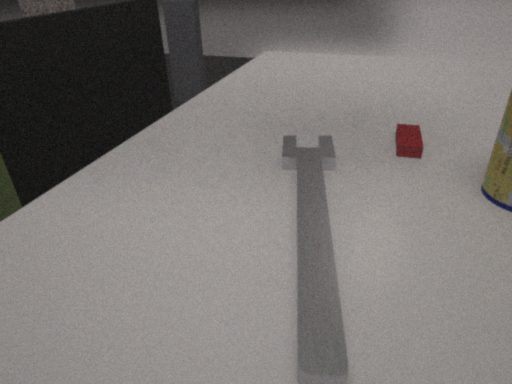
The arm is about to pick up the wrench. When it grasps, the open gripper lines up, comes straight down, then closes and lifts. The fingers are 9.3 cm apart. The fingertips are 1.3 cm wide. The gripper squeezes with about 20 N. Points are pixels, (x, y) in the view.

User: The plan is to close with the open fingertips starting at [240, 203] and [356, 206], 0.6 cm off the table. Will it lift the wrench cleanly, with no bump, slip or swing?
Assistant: Yes
